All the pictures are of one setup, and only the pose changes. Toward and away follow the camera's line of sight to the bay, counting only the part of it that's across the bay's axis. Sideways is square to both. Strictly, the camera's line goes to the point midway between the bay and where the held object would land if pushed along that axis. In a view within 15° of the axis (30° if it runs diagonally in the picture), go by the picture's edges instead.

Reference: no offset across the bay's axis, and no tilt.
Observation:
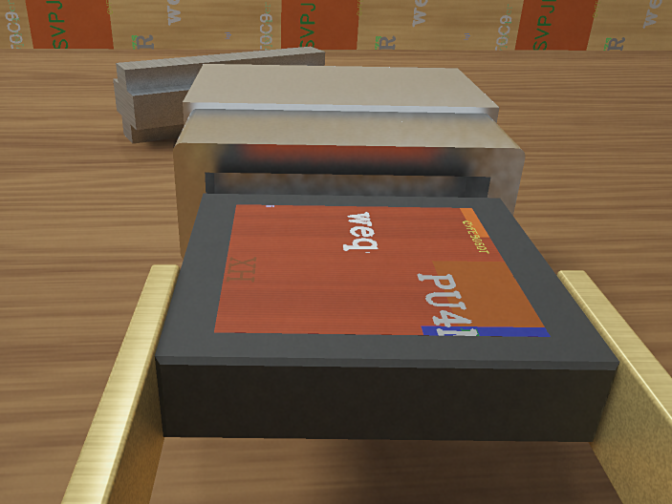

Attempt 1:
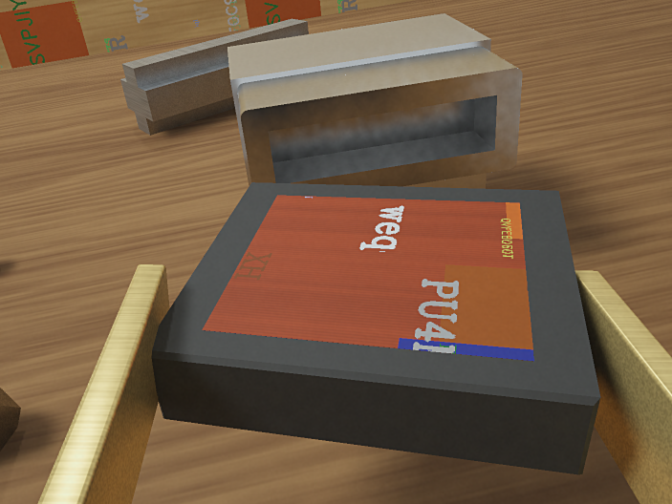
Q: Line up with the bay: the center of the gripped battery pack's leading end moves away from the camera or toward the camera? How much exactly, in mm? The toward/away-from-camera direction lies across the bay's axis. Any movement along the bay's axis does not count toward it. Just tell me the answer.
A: 5 mm away

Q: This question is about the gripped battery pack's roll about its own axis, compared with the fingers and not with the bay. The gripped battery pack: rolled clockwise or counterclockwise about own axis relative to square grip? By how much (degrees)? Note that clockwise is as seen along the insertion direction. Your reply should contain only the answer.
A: 7° counterclockwise

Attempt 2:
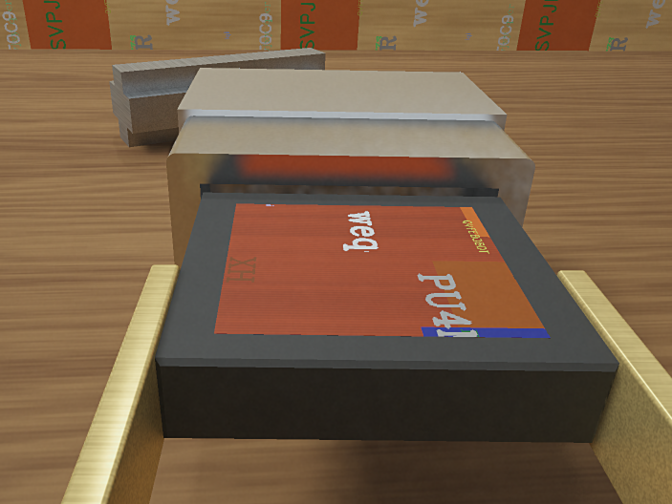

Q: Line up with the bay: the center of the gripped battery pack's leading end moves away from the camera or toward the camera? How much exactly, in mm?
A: 0 mm

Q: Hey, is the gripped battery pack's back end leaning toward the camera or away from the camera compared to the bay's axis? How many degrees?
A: 0°

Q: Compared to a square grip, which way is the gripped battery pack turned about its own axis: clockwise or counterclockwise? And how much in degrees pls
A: 0°

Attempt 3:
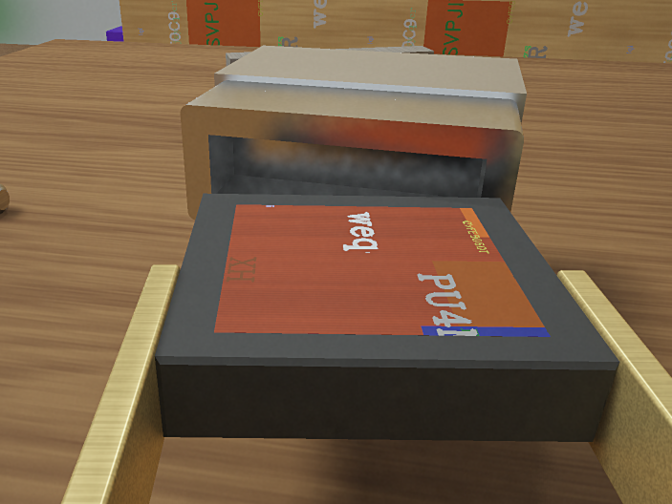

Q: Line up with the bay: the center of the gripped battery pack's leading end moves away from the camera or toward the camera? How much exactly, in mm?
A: 2 mm toward

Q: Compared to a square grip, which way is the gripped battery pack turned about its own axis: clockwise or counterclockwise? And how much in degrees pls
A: 0°

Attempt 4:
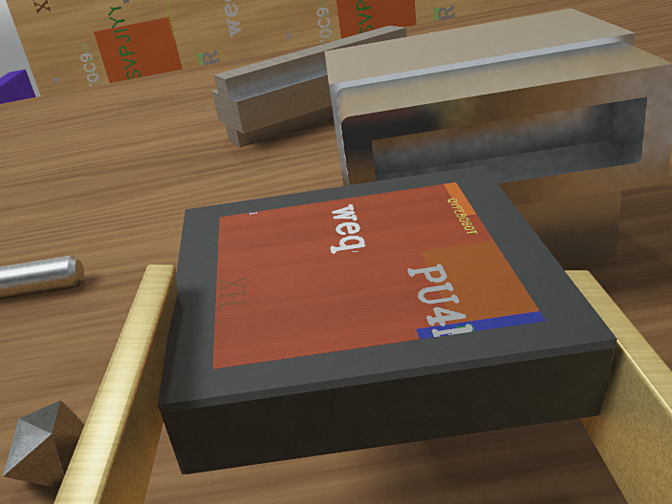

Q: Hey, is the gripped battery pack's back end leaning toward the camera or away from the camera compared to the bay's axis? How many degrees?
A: 6° away

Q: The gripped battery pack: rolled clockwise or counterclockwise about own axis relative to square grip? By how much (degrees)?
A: 8° counterclockwise
